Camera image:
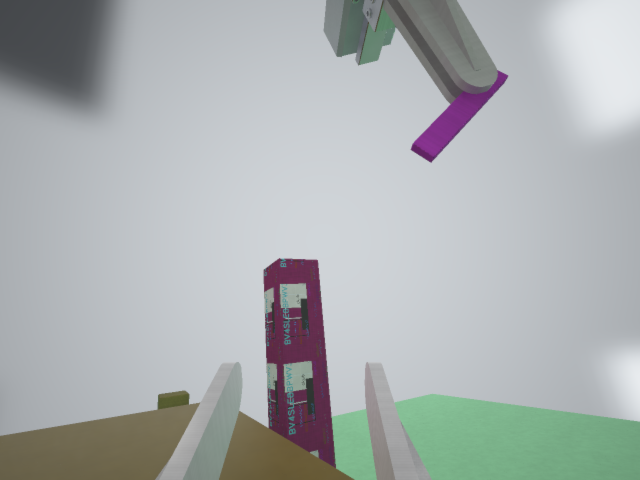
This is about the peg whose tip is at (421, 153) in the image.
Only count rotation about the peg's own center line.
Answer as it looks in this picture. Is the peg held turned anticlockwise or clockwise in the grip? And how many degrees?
Anticlockwise, 8.4°
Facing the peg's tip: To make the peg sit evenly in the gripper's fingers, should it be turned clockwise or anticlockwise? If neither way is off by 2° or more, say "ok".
Clockwise
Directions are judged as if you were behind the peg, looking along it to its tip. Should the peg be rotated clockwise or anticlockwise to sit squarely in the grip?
Anticlockwise
